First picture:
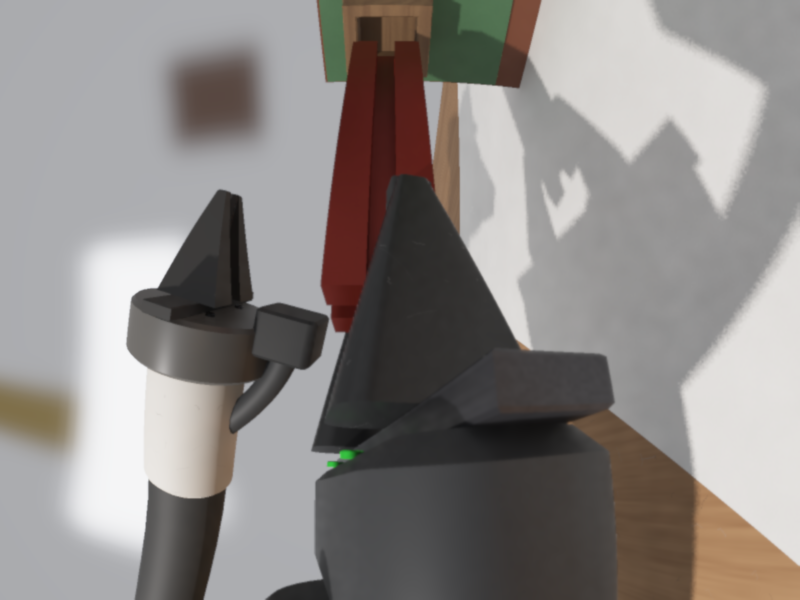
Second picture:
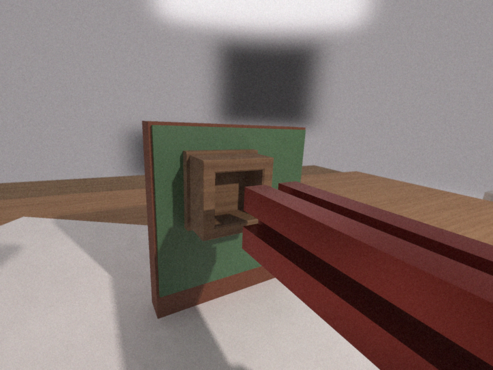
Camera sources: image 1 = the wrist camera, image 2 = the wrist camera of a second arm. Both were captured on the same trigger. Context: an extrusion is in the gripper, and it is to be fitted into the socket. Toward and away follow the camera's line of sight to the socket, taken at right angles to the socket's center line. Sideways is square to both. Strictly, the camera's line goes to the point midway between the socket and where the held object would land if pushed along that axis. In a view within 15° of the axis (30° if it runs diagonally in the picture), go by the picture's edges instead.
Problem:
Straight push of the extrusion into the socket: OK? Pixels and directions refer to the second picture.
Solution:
Yes. It's lined up and straight, so slide it straight in.

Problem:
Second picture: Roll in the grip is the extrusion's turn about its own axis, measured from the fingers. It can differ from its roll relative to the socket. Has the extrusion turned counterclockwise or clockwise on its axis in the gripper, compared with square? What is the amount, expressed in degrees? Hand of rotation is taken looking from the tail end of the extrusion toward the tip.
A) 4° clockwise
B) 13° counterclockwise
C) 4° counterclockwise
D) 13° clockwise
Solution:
B

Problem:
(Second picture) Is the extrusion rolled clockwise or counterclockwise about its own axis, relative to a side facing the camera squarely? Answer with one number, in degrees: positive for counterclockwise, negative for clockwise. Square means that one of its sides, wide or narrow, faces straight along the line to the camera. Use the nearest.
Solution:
31
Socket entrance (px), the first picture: (387, 42)
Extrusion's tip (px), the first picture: (385, 67)
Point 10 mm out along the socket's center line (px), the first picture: (387, 50)
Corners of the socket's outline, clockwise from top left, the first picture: (356, 17), (417, 17), (415, 66), (359, 66)
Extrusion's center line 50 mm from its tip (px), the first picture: (384, 128)
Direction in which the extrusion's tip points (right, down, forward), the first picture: [-0.02, -0.89, 0.46]
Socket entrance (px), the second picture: (240, 197)
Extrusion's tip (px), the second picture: (269, 213)
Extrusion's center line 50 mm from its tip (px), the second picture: (361, 264)
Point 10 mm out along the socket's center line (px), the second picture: (249, 202)
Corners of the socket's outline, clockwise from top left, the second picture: (216, 173), (263, 170), (260, 218), (215, 227)
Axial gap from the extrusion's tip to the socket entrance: 29.1 mm
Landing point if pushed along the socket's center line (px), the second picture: (240, 197)
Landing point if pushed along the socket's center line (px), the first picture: (386, 42)
